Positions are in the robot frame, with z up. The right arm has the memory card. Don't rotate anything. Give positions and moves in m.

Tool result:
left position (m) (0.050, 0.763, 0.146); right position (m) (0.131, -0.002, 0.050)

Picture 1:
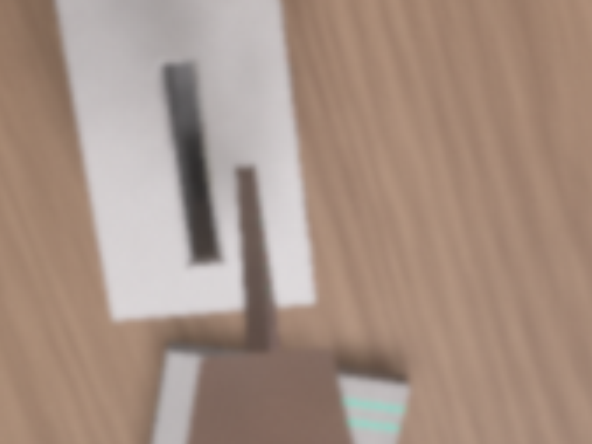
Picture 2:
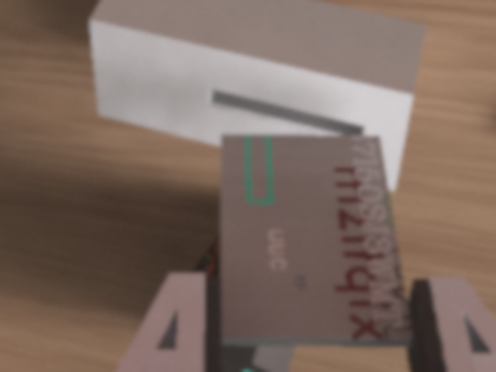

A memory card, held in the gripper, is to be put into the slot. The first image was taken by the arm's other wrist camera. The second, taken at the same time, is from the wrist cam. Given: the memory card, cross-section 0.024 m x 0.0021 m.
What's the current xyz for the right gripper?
(0.131, -0.002, 0.050)
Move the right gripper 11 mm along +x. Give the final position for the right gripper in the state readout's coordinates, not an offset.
(0.142, -0.002, 0.050)
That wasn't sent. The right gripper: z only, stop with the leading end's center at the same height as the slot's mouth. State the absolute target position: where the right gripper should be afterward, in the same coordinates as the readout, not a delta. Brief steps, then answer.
Now at (0.131, -0.002, 0.050)
Move by (0.000, 0.000, -0.009)
x: 0.131 + 0.000 = 0.131
y: -0.002 + 0.000 = -0.002
z: 0.050 - 0.009 = 0.041
Final answer: (0.131, -0.002, 0.041)
